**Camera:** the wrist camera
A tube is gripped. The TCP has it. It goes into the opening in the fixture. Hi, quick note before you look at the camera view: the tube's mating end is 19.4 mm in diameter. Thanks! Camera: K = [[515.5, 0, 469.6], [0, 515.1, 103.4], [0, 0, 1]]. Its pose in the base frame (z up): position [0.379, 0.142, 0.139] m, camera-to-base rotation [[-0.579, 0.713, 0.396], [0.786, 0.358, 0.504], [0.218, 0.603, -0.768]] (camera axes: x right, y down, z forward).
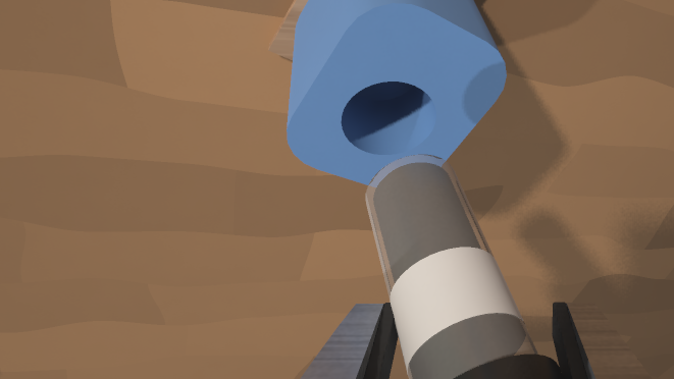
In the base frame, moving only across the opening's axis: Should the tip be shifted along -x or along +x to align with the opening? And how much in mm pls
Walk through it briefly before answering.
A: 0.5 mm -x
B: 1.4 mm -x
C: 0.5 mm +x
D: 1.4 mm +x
Move right ≈ -2.1 mm, along [-0.62, 0.78, 0.00]
Move to the far side ≈ -3.5 mm, along [0.78, 0.62, 0.00]
x: -2.1 × -0.62 + -3.5 × 0.78 = -1.4 mm
Answer: B
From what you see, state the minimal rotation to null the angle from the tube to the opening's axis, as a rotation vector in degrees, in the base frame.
[4, 5, 0]
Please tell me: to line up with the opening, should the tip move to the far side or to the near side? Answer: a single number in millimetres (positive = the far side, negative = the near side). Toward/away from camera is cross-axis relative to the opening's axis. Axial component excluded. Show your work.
Tip at (410,186), opening at (389,120)
Gap along the axis ≈ 18.6 mm
Pushed straight in, it lands at (400,130)
Its miss has a component of 11.5 px to the far side
Scale that way ≈ 3.26 px/mm
Offset = 11.5 / 3.26 = 3.5 mm
Answer: -3.5
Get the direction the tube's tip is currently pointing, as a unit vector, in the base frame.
[0.09, -0.08, -0.99]
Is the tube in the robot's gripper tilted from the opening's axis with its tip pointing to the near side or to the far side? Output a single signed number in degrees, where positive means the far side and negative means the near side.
1
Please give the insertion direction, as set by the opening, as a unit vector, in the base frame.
[0.00, 0.00, -1.00]
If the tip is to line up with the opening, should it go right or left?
left
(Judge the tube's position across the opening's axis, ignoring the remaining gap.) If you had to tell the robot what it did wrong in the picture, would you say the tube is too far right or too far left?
I'd say it's too far right.
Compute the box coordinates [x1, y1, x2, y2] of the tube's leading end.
[369, 154, 450, 216]
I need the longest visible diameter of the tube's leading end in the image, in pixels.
84 px
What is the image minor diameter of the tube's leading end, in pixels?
57 px
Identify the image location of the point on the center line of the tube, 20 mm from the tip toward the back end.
(437,263)
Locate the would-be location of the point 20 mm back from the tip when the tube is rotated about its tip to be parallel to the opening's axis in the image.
(425,267)
